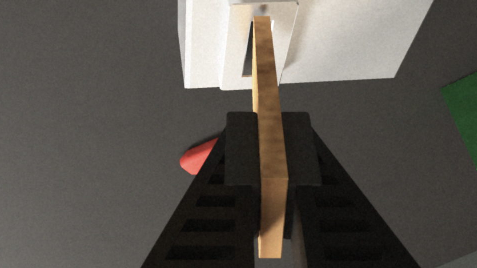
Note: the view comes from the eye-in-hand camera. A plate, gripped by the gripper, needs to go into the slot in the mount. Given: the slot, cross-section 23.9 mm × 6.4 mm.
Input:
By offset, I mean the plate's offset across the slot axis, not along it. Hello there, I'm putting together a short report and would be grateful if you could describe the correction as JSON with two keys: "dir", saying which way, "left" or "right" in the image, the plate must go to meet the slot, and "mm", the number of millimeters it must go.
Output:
{"dir": "left", "mm": 1.2}
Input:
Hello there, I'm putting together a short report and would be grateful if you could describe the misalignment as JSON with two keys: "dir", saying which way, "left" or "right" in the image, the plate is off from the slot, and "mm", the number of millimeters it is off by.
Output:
{"dir": "right", "mm": 1.2}
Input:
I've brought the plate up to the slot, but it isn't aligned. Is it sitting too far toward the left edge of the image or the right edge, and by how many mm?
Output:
The right edge, 1.2 mm
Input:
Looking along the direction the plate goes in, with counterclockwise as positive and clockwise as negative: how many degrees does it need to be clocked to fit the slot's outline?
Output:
-4°
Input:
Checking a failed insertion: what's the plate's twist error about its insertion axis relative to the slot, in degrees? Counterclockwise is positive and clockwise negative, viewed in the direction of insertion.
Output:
4°
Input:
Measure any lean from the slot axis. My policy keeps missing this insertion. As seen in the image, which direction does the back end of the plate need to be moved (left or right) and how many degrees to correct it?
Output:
Right, 4 degrees
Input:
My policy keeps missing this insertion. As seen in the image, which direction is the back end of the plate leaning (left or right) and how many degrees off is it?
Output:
Left, 4 degrees
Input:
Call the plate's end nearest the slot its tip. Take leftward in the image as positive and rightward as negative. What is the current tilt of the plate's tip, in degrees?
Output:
-4°
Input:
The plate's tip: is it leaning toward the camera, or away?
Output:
away
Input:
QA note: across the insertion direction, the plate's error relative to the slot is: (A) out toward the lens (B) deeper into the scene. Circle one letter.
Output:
A
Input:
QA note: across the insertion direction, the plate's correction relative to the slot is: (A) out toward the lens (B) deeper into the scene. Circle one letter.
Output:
B
